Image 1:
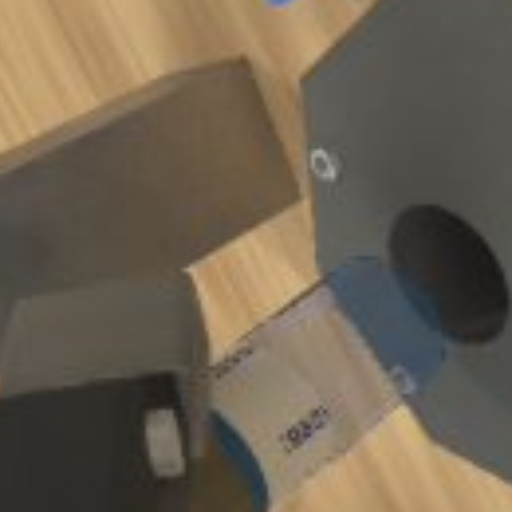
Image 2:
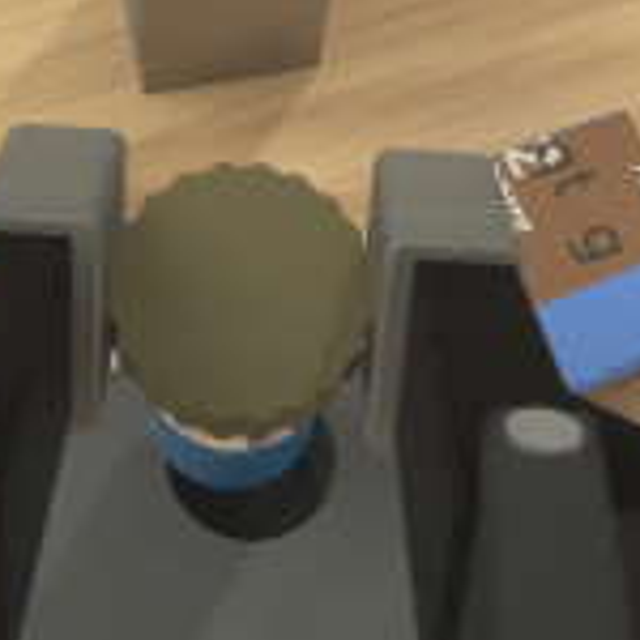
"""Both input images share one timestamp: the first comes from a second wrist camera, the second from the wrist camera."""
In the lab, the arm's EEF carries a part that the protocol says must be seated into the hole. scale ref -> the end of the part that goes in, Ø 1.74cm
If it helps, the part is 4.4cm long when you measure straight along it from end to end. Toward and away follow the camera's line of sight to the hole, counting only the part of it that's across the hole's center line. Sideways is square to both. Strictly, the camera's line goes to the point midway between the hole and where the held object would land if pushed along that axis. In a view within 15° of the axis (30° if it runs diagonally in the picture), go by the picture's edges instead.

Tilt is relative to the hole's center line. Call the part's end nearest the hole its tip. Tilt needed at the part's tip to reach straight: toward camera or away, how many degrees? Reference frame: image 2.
Toward, 5°
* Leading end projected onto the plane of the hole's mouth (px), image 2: [230, 431]
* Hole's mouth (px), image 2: [250, 458]
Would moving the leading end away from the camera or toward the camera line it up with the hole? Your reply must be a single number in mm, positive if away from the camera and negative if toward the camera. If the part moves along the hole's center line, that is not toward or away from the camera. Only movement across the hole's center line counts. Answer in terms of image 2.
-3
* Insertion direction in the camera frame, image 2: [-0.10, 0.40, 0.91]
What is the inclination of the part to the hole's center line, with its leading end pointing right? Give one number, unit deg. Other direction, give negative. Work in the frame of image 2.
0
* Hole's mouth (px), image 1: [447, 275]
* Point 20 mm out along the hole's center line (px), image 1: [330, 356]
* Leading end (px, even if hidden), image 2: [232, 410]
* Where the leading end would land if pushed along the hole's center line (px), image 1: [431, 288]
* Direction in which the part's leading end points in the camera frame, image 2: [-0.10, 0.32, 0.94]
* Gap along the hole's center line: 7 mm
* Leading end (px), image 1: [390, 316]
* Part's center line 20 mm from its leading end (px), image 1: [281, 404]
